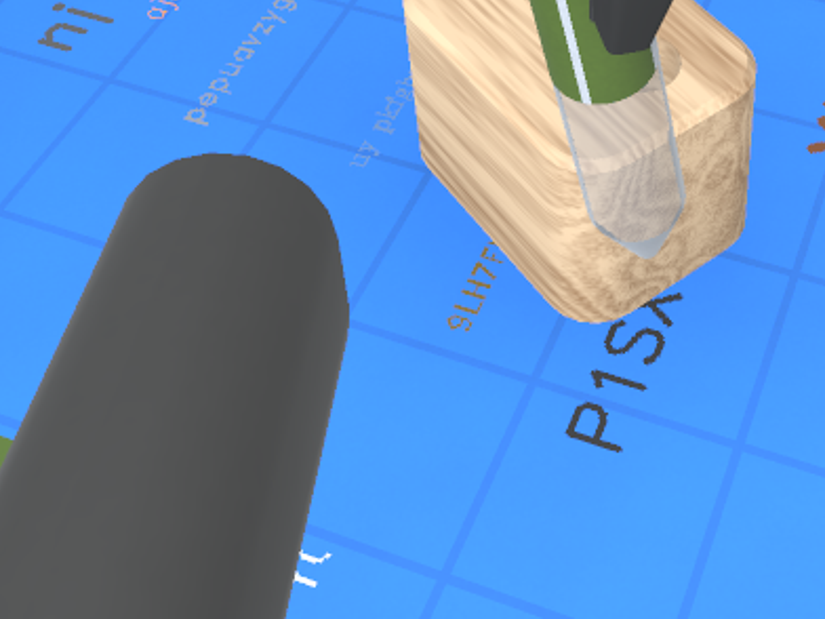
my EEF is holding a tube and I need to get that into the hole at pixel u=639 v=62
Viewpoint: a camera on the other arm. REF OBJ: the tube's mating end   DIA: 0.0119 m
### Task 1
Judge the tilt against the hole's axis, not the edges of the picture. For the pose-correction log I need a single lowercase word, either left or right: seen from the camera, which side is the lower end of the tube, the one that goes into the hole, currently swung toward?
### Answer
right
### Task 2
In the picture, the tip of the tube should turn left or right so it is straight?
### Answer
left
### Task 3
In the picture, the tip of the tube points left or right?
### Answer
right
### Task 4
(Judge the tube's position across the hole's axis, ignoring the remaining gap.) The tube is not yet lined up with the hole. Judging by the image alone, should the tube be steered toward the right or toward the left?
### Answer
Toward the left
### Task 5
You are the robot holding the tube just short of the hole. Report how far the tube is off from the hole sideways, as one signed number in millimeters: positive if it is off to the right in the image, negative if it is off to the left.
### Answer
+1.3 mm
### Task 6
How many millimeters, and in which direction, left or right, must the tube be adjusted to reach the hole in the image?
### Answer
1.3 mm, left
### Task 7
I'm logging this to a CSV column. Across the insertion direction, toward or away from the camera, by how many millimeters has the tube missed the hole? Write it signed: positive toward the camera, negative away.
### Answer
42.6
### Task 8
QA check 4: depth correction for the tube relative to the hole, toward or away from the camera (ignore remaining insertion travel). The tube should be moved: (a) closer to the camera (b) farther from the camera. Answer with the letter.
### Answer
b
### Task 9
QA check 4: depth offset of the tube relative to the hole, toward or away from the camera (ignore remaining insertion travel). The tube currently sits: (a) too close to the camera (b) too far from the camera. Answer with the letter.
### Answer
a
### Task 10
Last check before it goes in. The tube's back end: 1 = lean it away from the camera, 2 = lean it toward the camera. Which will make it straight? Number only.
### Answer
1
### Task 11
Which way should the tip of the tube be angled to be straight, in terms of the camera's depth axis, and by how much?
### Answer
Toward the camera, 6°
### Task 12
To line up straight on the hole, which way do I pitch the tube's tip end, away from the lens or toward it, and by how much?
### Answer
Toward the lens, 6°
